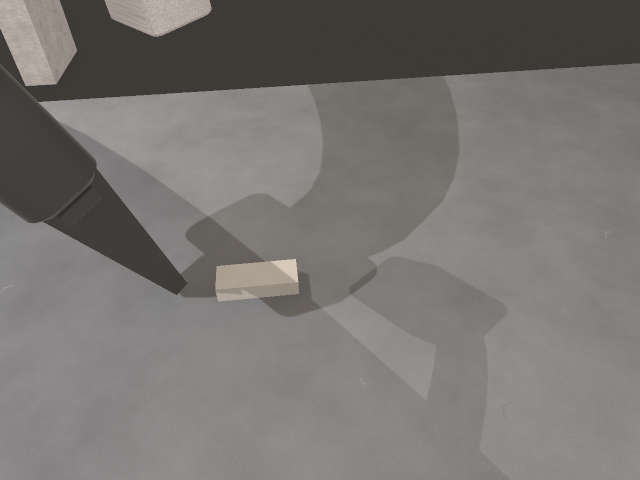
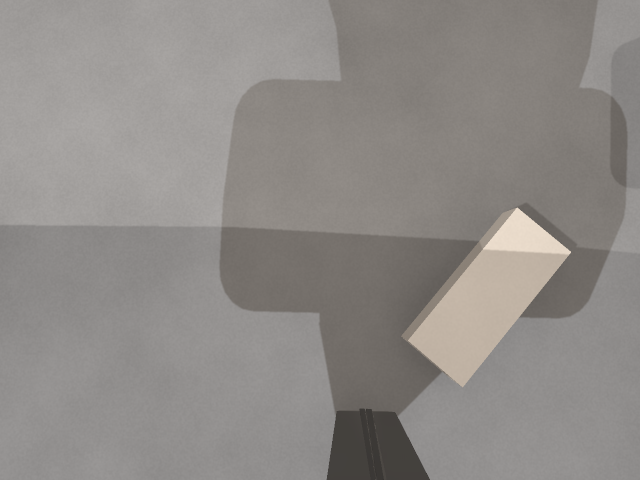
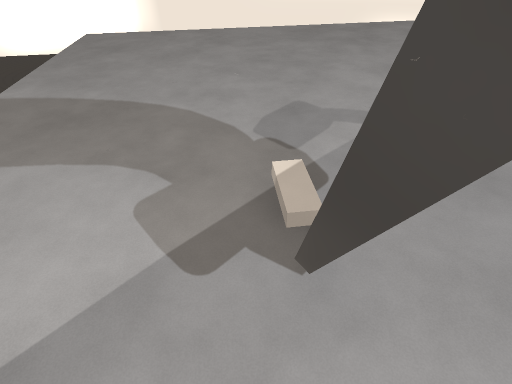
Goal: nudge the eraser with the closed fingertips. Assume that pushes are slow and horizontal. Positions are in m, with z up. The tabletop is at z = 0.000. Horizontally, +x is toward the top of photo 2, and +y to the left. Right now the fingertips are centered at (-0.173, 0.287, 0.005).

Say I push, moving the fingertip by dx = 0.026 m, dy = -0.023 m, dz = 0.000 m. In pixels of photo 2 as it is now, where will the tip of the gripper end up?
(444, 329)

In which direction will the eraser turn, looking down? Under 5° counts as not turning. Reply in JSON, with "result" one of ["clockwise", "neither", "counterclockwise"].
{"result": "neither"}
